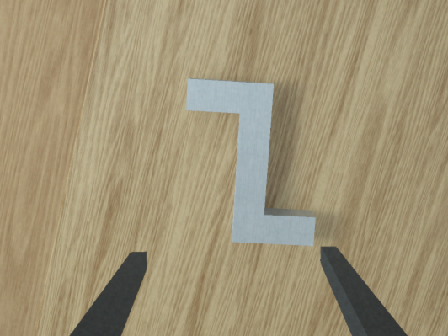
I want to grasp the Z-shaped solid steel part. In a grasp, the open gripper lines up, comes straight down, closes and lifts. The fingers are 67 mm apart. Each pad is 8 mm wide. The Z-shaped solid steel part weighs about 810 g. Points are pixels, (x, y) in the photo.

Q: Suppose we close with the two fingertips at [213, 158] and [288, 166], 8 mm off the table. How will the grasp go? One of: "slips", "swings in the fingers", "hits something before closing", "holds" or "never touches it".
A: holds
